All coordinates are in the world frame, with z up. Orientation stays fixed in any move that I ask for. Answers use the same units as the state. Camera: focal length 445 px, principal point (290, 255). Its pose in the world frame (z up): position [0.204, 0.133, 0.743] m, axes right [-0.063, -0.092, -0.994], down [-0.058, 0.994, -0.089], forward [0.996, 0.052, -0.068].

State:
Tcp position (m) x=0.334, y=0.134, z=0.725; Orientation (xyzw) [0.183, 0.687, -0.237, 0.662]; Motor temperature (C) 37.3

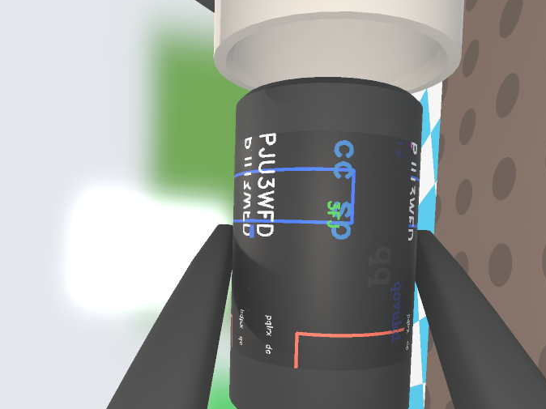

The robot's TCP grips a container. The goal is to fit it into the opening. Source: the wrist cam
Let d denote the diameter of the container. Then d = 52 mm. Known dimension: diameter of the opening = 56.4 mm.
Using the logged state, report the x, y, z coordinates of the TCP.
x=0.334, y=0.134, z=0.725

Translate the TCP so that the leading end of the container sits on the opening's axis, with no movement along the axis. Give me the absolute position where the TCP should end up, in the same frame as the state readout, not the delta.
x=0.333, y=0.134, z=0.724

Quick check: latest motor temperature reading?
37.3 C
